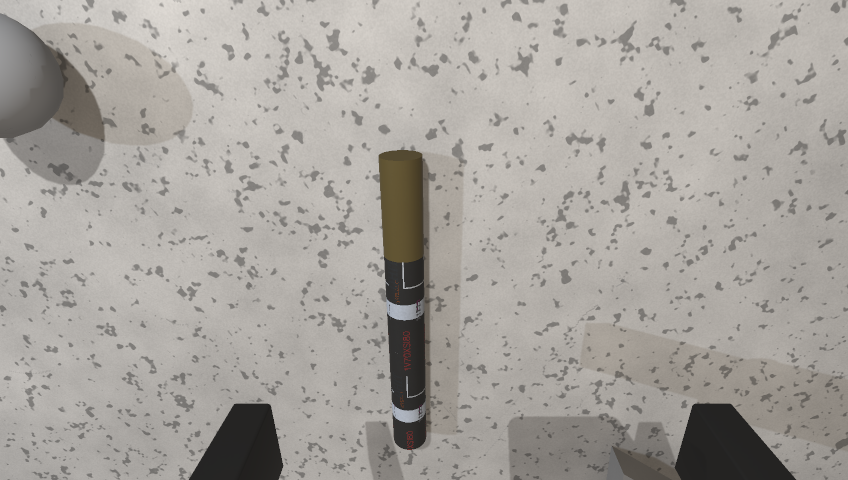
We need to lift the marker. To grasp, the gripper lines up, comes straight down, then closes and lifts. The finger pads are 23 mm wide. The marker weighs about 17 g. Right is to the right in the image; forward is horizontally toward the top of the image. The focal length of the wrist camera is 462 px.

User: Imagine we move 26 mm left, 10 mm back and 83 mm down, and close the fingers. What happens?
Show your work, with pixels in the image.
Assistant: Open fingertips: (280, 298) and (521, 297)
Their height above the table: 4 mm
Way in: clear.
The fingers overlap it by 12 mm from their tips.
Width at the pads: 15 mm
Once gripped, the pads press on it head-on.
Weight: about 17 g
Center of mass: (405, 315), 6 mm horizontally from the middle of where it's gripped
The pads can hold that.
Answer: It's held firmly, and lifts cleanly.

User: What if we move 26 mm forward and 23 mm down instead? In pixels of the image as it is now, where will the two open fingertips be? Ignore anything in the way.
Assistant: (290, 304) and (664, 301)

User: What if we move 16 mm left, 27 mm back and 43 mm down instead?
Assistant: (280, 397) and (564, 397)

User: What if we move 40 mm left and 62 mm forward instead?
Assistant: (43, 212) and (551, 206)

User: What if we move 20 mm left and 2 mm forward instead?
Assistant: (200, 430) and (605, 431)

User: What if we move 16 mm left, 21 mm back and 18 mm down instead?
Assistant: (254, 438) and (588, 439)

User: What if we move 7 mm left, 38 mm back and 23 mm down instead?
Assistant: (292, 464) and (602, 465)

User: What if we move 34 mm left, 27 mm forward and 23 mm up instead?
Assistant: (47, 426) and (591, 427)
